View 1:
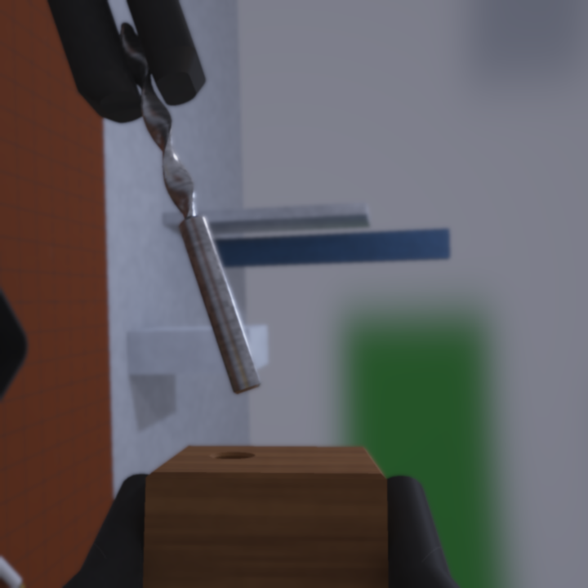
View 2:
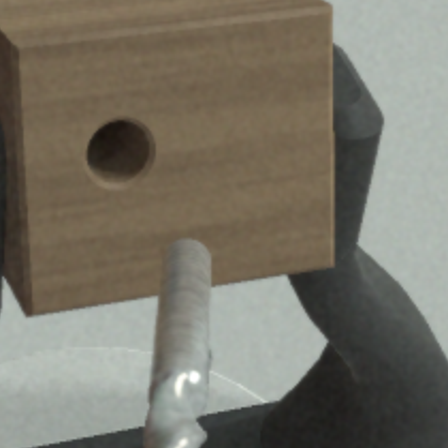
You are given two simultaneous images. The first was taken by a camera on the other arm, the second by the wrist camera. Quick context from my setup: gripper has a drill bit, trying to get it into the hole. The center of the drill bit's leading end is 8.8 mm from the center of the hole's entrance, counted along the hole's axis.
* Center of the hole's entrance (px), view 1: (232, 455)
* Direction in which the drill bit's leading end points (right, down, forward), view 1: [0.33, 0.93, -0.14]
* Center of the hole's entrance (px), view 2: (119, 153)
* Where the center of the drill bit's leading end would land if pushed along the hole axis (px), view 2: (153, 220)
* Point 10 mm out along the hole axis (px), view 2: (156, 195)
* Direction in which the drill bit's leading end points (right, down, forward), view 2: [0.02, -0.20, 0.98]
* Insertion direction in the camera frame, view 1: [0.00, 0.99, -0.11]
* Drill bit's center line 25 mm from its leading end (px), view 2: (176, 411)
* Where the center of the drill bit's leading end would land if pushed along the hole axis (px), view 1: (247, 463)
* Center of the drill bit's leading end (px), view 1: (248, 390)
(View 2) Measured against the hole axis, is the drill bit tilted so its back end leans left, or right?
Left
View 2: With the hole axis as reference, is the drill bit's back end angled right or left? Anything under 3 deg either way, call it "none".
Left
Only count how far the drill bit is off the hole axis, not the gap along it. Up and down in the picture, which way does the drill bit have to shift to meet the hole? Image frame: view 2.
Up
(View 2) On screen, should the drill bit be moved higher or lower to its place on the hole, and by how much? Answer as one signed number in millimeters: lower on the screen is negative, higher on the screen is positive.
+6.0 mm
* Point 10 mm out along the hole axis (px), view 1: (233, 379)
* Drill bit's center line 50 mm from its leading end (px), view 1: (131, 40)
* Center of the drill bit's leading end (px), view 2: (186, 260)
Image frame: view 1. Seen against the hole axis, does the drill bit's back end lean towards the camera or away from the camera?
Away
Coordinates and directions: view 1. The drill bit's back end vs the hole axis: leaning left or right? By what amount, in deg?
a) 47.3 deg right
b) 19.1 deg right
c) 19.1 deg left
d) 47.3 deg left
c
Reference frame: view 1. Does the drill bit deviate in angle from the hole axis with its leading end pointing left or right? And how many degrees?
Right, 19.1 deg
